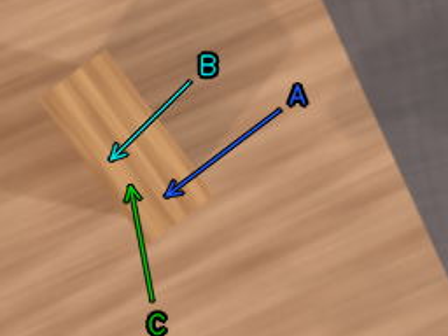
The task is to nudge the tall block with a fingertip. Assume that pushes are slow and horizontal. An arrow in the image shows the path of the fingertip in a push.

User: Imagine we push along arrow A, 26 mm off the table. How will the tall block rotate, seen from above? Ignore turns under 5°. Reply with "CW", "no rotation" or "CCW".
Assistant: CW
